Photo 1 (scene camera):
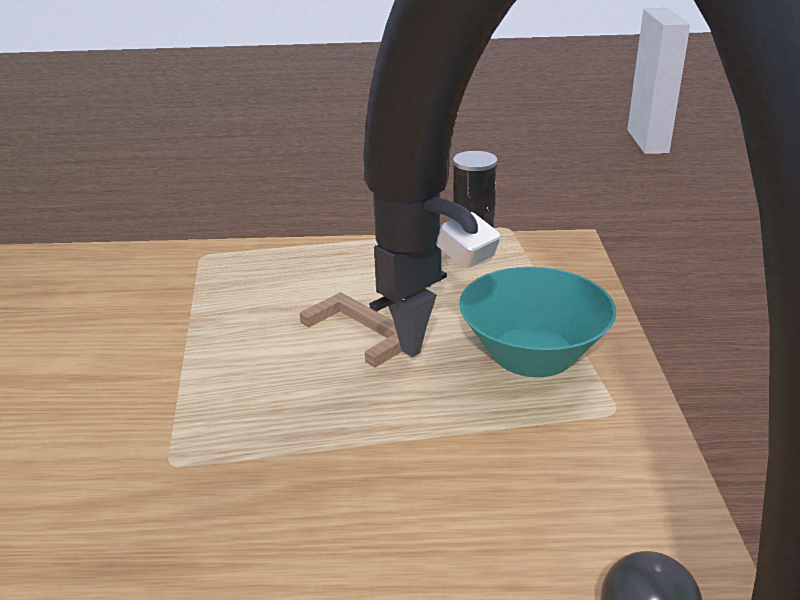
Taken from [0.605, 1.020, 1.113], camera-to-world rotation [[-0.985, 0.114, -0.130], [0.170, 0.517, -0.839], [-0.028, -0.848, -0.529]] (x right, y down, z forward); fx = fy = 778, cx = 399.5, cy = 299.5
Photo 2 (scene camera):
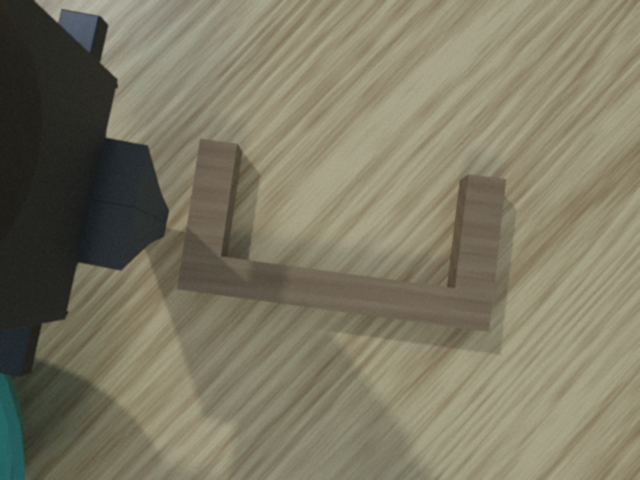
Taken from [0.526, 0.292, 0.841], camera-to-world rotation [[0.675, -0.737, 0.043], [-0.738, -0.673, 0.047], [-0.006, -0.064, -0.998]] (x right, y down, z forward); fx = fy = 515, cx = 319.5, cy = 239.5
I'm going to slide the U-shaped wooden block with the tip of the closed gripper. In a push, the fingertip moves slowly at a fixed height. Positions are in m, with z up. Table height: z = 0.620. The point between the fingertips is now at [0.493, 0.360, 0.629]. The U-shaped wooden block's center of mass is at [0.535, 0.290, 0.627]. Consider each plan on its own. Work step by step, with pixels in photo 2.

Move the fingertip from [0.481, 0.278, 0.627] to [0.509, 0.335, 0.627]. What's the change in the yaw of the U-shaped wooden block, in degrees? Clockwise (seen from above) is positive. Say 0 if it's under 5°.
Center of mass: [338, 259]
Path: [274, 376] to [218, 233]
Looking along the push, its line passes 0.043 m left of the center of mass.
Pushing on the left turns it clockwise.
Answer: 19

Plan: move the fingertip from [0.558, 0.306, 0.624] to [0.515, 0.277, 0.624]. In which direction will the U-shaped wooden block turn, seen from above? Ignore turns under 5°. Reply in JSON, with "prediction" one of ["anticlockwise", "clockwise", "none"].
Center of mass: [338, 259]
Path: [347, 194] to [331, 315]
The line of the push goes through the center of mass.
That leaves almost no lever to turn it.
Answer: {"prediction": "none"}
